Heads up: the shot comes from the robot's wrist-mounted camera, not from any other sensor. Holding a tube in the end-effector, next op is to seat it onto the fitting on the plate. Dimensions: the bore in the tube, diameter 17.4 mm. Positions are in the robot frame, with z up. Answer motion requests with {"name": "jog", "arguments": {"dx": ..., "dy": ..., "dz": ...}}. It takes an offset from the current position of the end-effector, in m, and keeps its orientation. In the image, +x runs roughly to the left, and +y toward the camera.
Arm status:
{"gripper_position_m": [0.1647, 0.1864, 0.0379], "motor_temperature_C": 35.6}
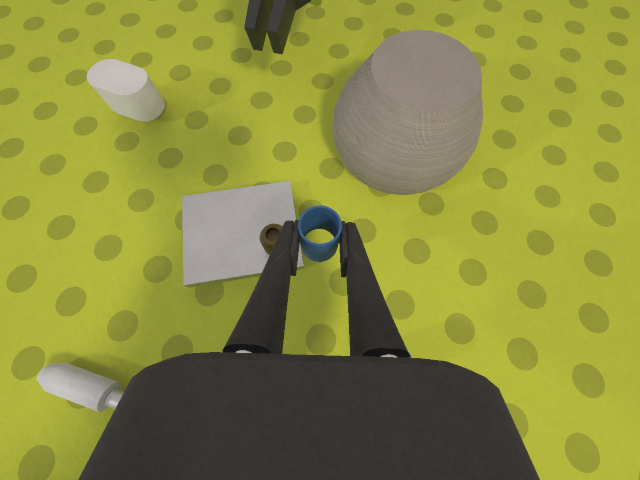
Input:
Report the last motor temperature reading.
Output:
35.6 C
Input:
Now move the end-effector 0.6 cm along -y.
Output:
{"name": "jog", "arguments": {"dx": 0.0000, "dy": -0.0060, "dz": 0.0000}}
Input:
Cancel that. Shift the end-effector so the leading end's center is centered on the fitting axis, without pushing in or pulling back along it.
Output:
{"name": "jog", "arguments": {"dx": 0.0251, "dy": -0.0149, "dz": 0.0000}}
